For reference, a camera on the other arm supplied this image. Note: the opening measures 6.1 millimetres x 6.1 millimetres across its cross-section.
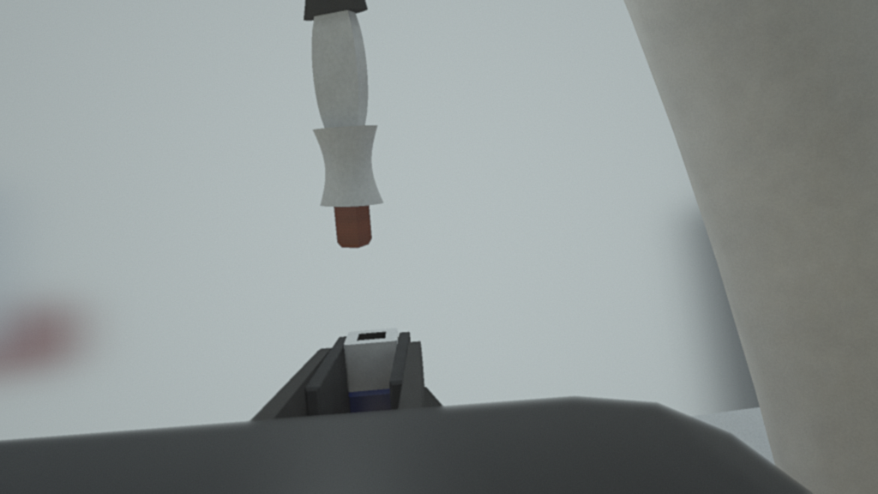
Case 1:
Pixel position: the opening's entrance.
[371, 335]
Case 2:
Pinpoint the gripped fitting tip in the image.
[355, 246]
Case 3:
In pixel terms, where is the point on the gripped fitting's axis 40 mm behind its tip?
[337, 48]
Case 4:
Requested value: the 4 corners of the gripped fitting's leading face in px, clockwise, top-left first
[341, 247], [352, 244], [368, 244], [358, 248]
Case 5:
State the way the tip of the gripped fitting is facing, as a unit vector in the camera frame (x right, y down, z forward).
[0.06, 0.98, 0.18]
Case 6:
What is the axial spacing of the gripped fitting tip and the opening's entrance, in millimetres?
19.6 mm
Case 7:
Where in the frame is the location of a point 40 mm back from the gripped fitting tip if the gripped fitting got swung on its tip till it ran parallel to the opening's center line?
[339, 51]
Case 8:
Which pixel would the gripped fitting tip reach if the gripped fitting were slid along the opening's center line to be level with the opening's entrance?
[362, 336]
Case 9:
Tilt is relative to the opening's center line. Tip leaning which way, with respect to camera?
Away from the camera.
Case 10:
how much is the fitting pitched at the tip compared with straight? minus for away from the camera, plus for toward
-4.7°
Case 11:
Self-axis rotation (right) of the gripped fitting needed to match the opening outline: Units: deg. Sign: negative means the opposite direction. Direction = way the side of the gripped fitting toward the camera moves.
+28.8
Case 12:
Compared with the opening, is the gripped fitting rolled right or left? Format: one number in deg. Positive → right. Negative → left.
-28.8
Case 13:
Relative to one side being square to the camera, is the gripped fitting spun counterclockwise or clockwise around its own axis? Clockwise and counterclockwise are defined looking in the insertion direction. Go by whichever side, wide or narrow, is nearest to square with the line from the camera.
Clockwise
